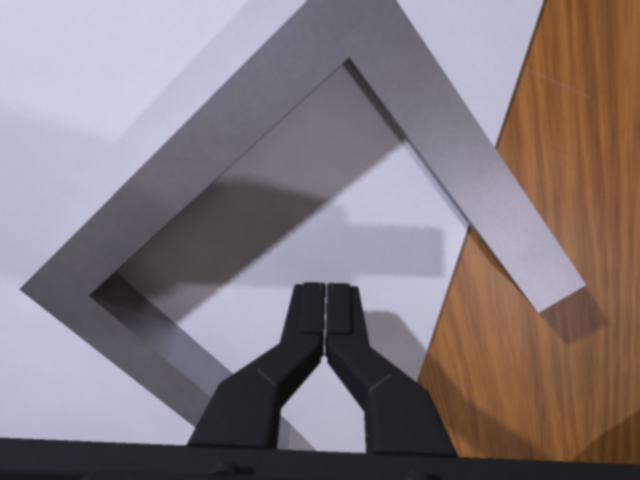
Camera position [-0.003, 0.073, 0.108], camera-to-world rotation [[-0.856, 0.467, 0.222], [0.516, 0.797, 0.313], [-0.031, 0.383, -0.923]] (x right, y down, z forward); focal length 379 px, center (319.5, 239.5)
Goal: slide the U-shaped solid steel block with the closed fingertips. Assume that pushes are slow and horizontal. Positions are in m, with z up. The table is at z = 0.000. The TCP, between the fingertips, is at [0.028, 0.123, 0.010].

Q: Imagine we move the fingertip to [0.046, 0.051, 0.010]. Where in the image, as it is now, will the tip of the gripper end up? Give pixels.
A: [118, 110]

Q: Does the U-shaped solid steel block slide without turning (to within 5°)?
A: Yes

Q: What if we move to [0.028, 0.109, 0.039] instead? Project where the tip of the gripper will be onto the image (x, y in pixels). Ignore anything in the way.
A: [291, 319]

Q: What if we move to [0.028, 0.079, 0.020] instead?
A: [231, 178]
